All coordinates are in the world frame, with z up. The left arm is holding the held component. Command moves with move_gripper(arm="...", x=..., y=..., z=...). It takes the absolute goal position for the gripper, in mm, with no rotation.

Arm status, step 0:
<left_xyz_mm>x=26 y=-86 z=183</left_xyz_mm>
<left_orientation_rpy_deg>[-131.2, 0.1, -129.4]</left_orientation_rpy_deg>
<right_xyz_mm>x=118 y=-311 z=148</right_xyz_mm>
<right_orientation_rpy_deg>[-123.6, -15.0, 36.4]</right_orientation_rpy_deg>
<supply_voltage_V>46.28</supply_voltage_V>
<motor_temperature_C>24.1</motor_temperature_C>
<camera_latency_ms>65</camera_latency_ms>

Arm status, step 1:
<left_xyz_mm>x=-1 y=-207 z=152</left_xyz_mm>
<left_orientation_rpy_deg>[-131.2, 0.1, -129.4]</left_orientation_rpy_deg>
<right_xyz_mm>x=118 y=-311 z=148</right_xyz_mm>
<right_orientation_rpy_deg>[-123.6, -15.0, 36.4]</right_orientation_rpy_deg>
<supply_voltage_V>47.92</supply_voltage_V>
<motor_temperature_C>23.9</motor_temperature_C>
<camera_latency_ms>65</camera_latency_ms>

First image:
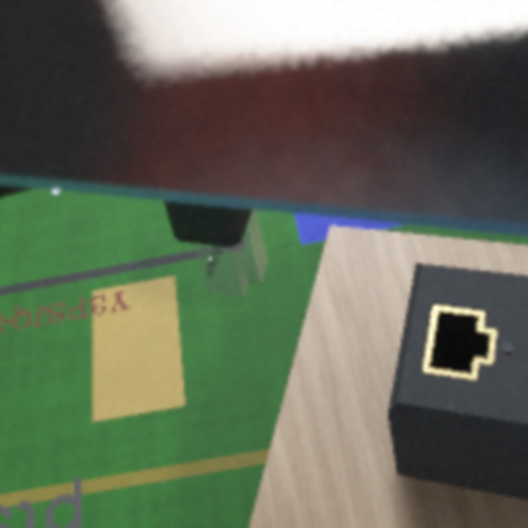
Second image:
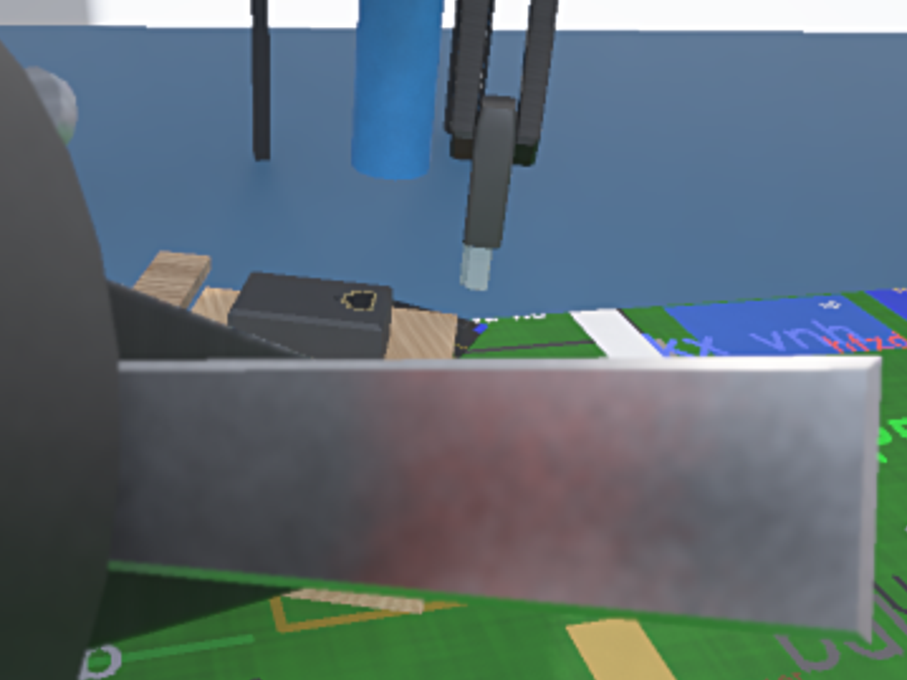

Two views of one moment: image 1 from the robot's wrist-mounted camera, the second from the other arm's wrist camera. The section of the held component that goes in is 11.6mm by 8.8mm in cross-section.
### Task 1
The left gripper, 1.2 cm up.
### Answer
move_gripper(arm="left", x=-1, y=-207, z=164)
